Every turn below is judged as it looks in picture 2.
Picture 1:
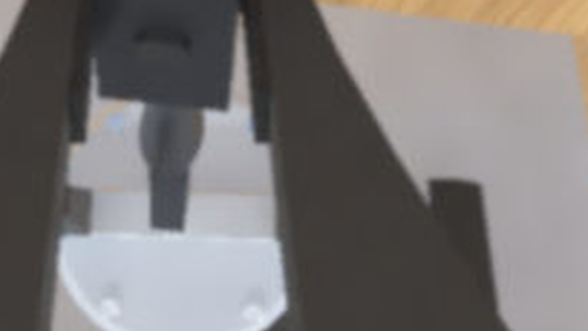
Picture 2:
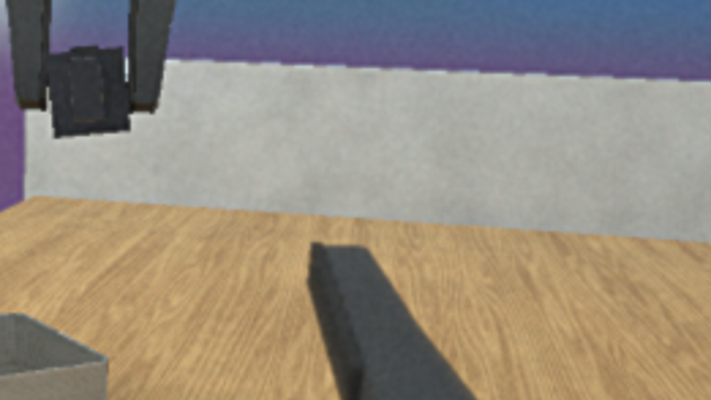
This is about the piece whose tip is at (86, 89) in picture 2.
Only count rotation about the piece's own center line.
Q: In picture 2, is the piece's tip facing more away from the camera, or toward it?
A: Toward
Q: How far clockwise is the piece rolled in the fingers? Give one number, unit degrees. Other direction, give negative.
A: -7
